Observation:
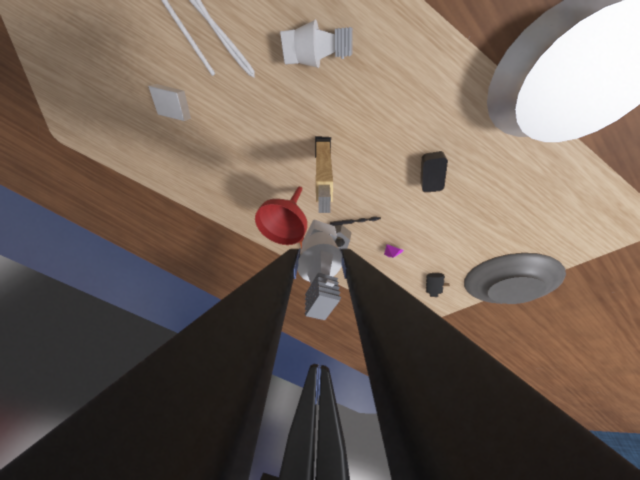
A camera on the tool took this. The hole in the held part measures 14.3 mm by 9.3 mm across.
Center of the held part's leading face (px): (318,235)
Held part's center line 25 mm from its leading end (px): (319,262)
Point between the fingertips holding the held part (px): (320,251)
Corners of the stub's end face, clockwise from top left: (318,197), (330,197), (330,212), (318,212)
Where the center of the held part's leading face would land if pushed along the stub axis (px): (318,206)

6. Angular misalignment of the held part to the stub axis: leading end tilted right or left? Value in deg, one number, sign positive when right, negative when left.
-2

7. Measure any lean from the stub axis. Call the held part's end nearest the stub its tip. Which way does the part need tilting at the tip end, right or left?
Right

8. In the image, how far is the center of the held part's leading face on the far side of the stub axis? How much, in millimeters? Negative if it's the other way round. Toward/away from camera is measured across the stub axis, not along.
1.3

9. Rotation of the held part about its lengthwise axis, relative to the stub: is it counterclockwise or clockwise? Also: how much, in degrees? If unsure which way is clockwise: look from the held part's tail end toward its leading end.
24° clockwise

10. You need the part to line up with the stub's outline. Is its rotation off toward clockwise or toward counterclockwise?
It's off toward clockwise.

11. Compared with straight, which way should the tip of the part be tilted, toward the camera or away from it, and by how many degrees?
Toward the camera, 7°

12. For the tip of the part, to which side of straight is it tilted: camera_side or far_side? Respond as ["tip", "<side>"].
["tip", "far_side"]

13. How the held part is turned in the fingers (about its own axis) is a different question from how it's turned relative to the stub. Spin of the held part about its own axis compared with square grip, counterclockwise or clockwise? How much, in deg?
24° clockwise
